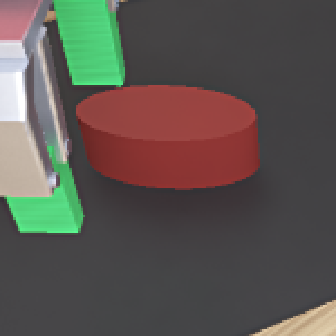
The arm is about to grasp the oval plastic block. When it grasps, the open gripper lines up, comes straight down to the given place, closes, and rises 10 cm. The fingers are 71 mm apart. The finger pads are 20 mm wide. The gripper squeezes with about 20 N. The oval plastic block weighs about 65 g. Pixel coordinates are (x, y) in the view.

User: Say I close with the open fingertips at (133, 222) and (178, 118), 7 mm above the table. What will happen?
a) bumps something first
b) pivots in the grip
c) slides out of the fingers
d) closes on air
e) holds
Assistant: e
